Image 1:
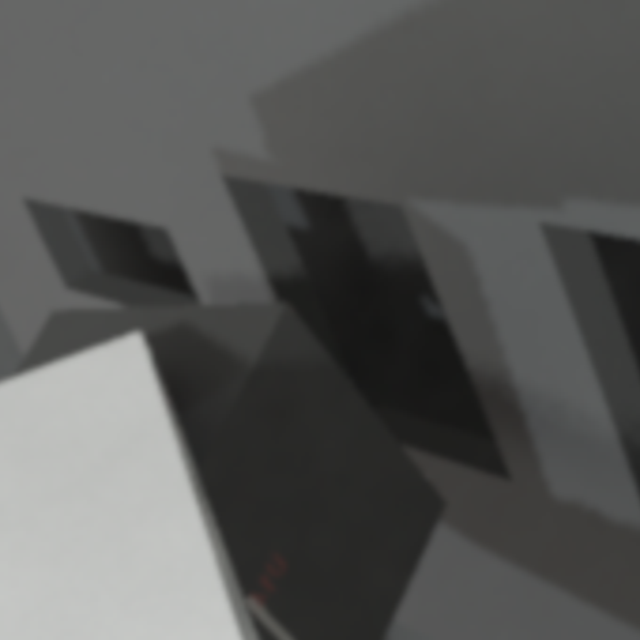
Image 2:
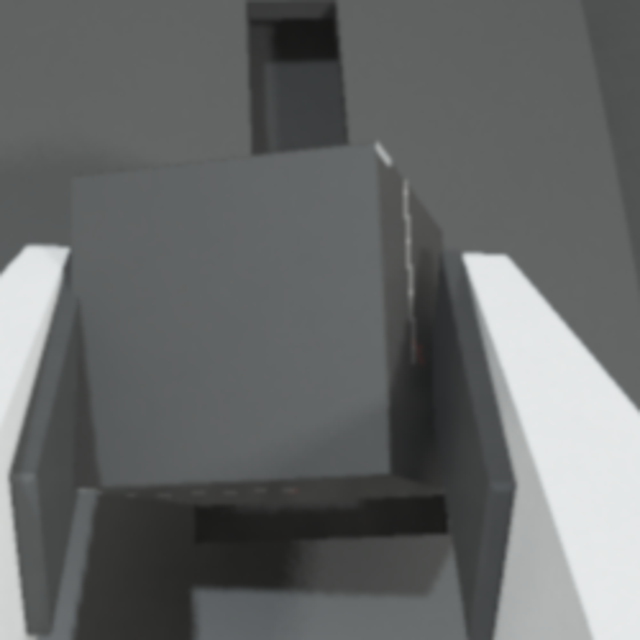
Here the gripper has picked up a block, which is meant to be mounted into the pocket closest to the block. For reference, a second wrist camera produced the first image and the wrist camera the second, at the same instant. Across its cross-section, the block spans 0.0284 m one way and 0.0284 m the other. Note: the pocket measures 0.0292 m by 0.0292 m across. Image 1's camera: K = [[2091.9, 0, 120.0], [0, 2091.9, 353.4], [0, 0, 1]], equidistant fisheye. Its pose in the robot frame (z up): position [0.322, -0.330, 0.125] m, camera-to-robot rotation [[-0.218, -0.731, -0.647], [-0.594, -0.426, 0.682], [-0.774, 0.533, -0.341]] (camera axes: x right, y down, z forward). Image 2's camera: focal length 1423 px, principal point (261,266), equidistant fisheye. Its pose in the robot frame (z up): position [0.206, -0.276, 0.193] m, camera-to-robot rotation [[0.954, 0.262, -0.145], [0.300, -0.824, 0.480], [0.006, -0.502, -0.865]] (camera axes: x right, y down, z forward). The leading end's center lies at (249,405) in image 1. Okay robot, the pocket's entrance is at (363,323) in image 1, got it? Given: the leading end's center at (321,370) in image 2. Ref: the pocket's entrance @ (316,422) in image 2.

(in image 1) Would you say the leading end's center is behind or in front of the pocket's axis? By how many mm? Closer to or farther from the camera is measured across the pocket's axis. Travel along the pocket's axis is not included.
0.1 mm behind
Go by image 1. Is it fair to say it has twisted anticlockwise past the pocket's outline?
No
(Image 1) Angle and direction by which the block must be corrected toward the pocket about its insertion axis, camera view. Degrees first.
2.9° counterclockwise
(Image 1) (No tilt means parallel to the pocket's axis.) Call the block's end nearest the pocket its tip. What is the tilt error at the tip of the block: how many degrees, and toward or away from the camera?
7.4° away from the camera
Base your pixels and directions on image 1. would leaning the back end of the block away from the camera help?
yes
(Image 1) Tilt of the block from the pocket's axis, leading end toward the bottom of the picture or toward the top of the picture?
up
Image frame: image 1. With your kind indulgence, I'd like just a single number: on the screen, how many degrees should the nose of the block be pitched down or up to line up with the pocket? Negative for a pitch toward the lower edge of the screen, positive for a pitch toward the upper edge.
-23.5°
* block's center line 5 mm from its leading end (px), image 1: (226,449)
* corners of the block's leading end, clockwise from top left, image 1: (53,308), (287,301), (447,502), (217,491)
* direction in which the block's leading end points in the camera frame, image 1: [0.44, -0.78, 0.44]
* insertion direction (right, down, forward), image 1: [0.77, -0.53, 0.34]
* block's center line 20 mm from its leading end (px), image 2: (270,343)
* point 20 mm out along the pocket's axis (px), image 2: (323,346)
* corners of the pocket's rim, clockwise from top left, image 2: (190,317), (427,310), (449,534), (194,543)
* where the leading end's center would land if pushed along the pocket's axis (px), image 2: (316,422)
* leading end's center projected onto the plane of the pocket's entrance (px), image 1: (362,323)
